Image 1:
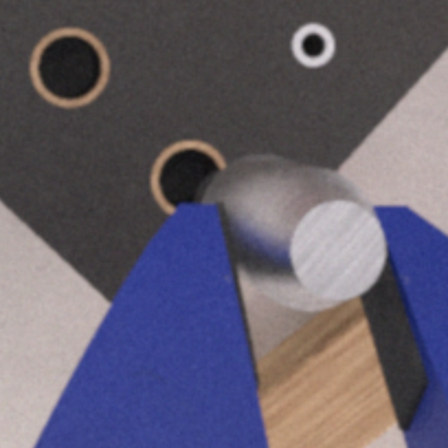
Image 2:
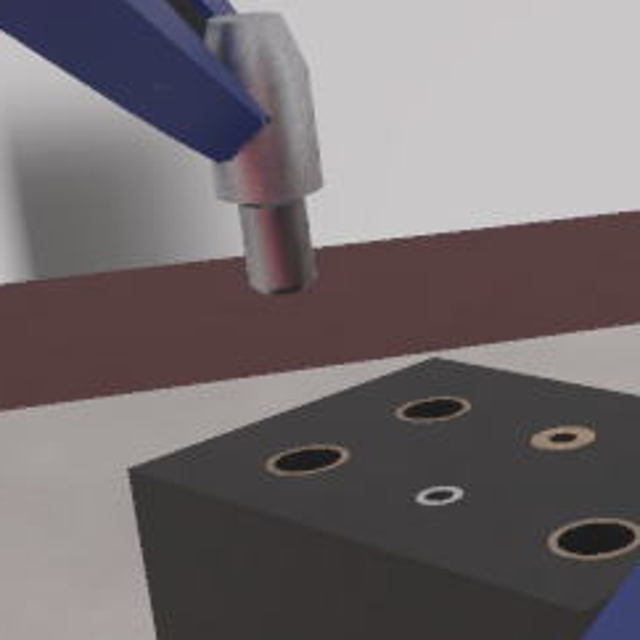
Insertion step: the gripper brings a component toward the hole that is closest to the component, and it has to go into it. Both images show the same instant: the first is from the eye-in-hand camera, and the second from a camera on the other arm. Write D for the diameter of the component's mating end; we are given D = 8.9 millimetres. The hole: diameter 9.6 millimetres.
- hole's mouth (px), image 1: (190, 180)
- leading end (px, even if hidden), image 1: (225, 202)
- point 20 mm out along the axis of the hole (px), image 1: (216, 197)
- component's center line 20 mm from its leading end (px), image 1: (278, 224)
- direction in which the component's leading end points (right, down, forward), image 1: [-0.13, 0.01, 0.99]
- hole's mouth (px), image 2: (307, 460)
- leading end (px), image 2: (284, 287)
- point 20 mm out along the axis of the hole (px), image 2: (289, 325)
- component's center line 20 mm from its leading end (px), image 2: (263, 146)
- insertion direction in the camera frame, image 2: [0.06, 0.96, 0.26]
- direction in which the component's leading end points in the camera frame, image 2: [0.04, 0.94, 0.33]
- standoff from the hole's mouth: 25.4 mm
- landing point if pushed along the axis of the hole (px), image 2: (307, 460)
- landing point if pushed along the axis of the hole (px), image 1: (190, 180)

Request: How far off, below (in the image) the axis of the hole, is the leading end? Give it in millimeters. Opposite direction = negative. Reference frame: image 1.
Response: 0.0
